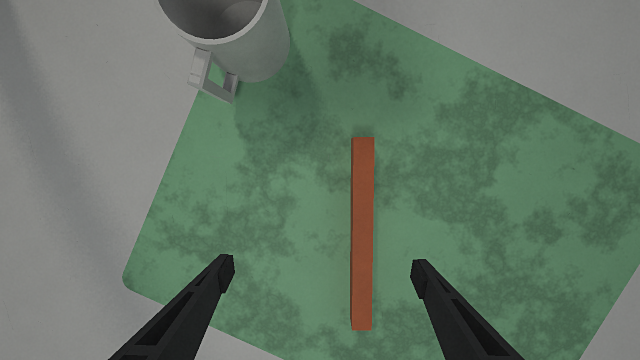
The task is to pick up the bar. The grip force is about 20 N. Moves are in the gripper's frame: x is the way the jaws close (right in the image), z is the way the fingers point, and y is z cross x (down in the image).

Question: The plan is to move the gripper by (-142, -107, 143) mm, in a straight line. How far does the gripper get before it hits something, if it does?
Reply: About 200 mm
